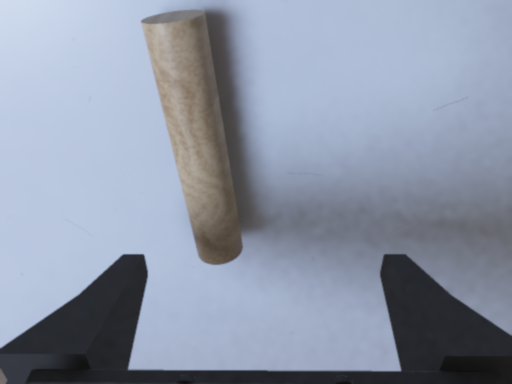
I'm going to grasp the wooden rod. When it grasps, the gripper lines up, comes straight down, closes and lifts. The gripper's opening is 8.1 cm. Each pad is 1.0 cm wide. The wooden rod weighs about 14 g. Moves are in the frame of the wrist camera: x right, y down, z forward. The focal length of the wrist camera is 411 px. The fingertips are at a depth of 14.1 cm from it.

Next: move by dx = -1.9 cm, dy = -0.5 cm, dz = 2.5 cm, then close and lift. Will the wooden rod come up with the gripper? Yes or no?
Yes
